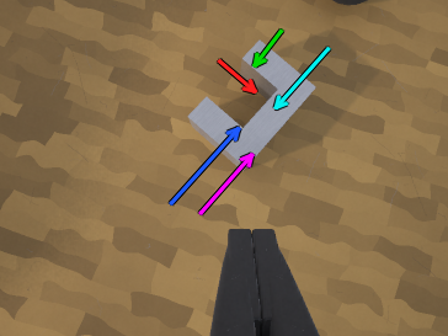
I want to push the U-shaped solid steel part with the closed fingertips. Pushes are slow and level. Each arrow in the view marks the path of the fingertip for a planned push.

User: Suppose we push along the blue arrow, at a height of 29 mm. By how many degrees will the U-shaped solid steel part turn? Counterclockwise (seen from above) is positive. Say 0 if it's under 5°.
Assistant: 0
